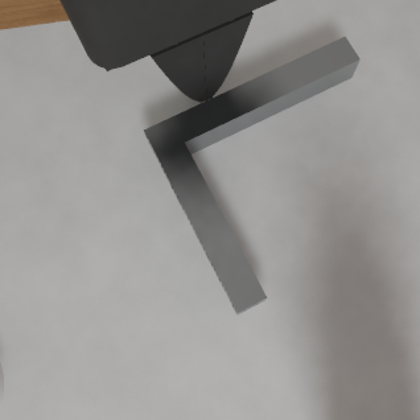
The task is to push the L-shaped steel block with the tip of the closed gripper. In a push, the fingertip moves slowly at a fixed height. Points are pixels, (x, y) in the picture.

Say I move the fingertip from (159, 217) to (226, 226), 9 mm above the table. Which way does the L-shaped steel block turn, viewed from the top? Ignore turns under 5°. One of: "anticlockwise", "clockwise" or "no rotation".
anticlockwise
